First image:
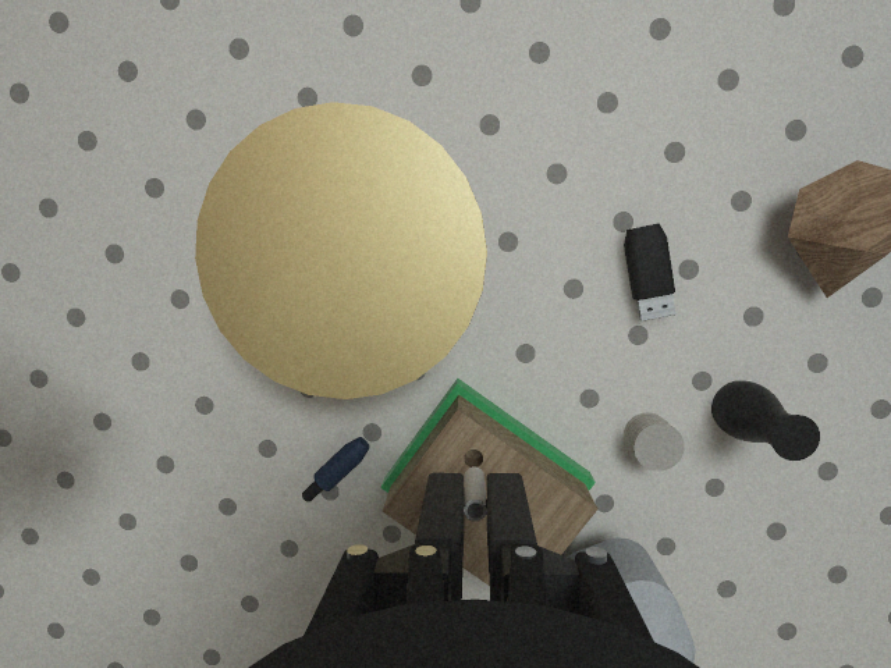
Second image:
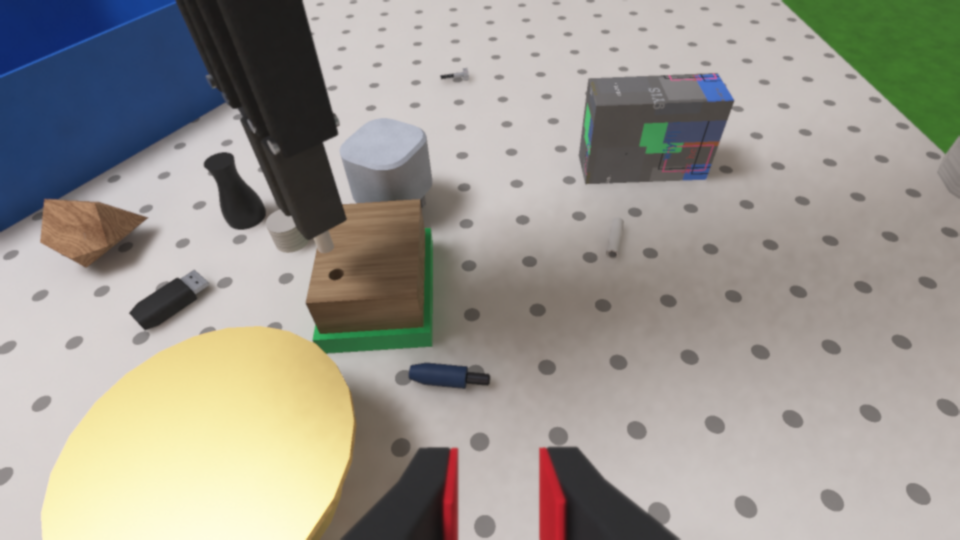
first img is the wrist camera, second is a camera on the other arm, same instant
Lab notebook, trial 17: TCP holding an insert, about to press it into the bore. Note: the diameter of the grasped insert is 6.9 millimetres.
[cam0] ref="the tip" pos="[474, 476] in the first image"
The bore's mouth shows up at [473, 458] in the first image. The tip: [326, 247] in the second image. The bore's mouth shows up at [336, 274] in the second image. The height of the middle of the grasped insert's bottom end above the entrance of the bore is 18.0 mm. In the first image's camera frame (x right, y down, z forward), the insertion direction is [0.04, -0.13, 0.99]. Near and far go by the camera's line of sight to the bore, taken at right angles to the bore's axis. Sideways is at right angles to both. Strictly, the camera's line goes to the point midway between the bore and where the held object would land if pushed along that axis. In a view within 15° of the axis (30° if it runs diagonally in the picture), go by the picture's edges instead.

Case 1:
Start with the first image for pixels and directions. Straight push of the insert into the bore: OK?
Yes. It's lined up and straight, so push it straight in.
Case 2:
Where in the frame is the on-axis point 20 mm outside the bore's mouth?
[474, 479]
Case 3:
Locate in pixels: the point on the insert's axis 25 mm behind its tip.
[475, 508]
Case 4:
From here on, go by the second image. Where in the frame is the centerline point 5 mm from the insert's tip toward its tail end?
[323, 239]
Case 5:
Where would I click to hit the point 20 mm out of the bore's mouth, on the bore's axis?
[325, 244]
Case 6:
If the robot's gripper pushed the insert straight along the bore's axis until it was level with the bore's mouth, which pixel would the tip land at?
[336, 274]
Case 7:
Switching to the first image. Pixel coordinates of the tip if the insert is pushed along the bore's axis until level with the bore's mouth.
[473, 458]
